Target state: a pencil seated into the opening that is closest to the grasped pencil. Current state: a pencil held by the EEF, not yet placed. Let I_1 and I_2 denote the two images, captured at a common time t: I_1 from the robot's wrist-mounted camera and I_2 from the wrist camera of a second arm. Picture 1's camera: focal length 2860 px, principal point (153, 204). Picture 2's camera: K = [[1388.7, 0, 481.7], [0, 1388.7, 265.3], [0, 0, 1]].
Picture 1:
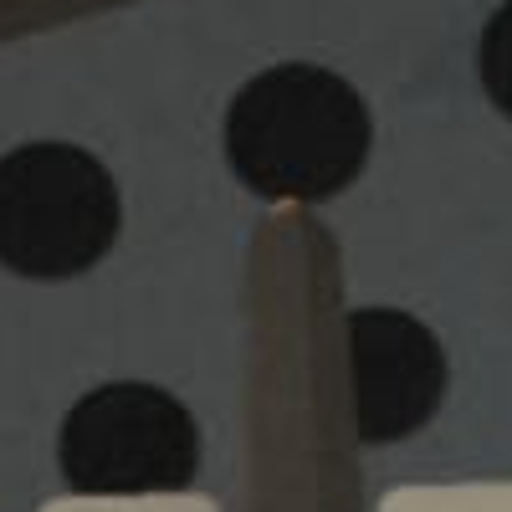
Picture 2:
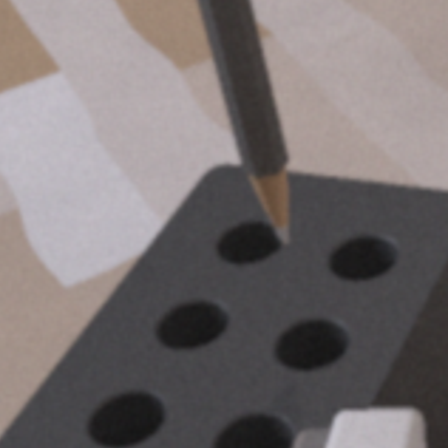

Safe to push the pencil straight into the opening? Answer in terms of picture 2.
Yes. It's lined up and straight, so slide it straight in.
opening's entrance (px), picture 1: (296, 134)
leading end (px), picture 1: (289, 202)
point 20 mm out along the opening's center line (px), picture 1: (299, 185)
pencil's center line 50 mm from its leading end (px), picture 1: (295, 383)
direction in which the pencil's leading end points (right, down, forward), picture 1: [0.04, -0.23, 0.97]
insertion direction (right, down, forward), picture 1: [0.04, -0.23, 0.97]
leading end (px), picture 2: (285, 242)
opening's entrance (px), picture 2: (312, 343)
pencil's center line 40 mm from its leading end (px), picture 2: (230, 24)
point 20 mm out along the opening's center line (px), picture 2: (289, 252)
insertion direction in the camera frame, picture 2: [0.11, 0.76, 0.64]
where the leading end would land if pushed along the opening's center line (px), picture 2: (310, 337)
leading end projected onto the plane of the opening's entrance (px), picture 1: (287, 147)
